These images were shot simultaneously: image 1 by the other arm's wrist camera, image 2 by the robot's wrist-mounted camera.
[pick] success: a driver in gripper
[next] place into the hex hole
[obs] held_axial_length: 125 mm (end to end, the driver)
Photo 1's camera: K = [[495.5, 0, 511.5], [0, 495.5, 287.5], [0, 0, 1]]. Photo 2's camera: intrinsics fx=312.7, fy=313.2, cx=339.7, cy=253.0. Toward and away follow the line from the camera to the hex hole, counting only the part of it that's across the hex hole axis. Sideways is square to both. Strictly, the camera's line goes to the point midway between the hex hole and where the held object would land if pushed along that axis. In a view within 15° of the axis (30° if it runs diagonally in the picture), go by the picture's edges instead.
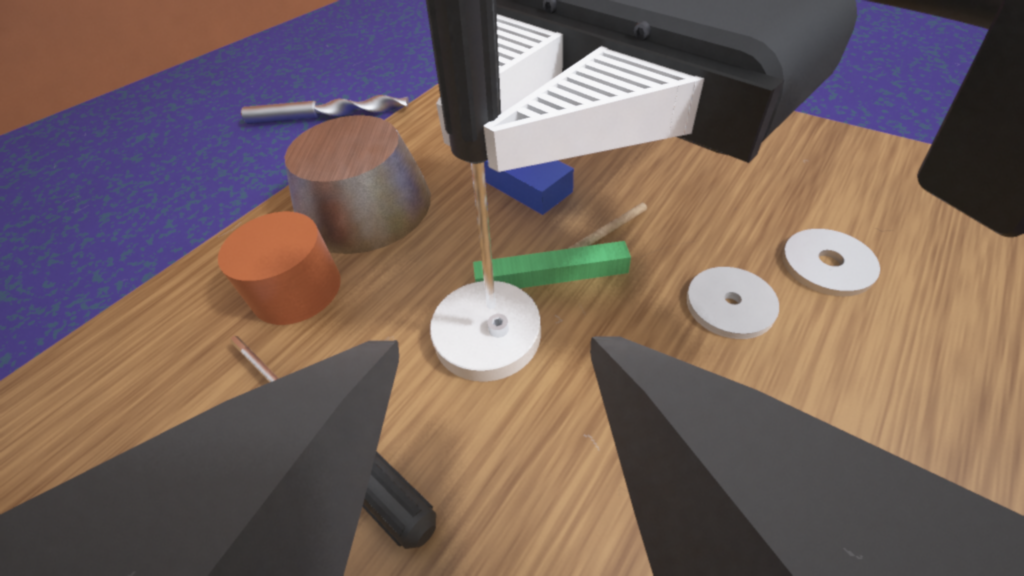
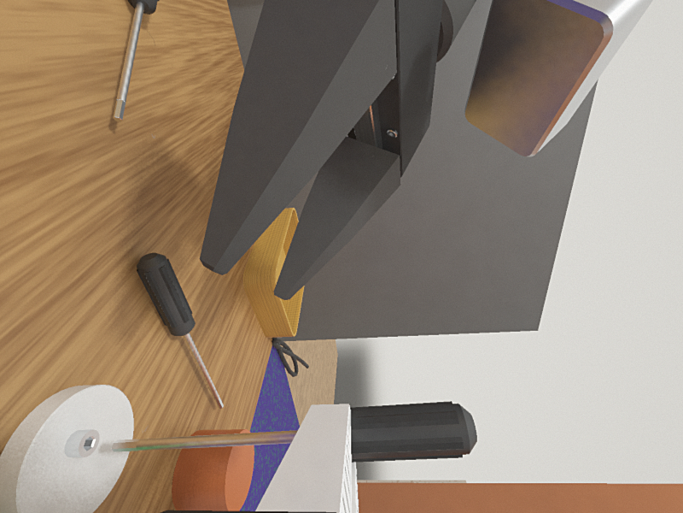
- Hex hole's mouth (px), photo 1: [497, 321]
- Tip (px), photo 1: [491, 306]
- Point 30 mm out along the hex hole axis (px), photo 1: [490, 273]
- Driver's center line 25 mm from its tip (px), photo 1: [487, 265]
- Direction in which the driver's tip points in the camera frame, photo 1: [0.02, 0.61, 0.79]
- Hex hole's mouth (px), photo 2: [89, 443]
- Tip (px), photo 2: [115, 446]
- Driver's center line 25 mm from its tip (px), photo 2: [178, 442]
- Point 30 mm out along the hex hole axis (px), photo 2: [167, 442]
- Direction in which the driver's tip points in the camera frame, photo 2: [-0.98, 0.12, 0.12]
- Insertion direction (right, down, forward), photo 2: [-0.99, 0.07, 0.10]
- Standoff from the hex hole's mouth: 8.9 mm
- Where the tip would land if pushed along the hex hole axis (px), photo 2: [92, 446]
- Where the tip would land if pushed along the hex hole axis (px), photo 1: [493, 319]
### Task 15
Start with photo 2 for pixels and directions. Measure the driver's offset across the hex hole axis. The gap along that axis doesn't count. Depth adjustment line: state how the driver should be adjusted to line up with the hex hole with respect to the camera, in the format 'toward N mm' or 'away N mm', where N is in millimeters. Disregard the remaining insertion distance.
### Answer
toward 2.0 mm
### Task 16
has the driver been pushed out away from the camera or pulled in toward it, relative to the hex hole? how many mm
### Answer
pushed out away from the camera, 2.0 mm
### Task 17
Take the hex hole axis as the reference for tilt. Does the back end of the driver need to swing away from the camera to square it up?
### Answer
Yes
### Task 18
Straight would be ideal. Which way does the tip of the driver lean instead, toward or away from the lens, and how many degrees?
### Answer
Away from the lens, 3°
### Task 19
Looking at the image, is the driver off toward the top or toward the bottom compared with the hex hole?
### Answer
It's off toward the bottom of the image.
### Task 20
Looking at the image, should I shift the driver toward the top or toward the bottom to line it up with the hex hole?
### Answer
Shift it toward the top of the image.
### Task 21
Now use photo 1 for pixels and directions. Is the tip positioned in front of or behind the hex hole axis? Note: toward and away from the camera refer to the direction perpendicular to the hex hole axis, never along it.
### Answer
Behind
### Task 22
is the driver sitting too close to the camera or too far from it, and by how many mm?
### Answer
too far from the camera, 1.6 mm
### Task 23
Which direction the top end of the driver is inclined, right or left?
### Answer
It is inclined to the right.
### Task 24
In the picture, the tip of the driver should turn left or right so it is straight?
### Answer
right
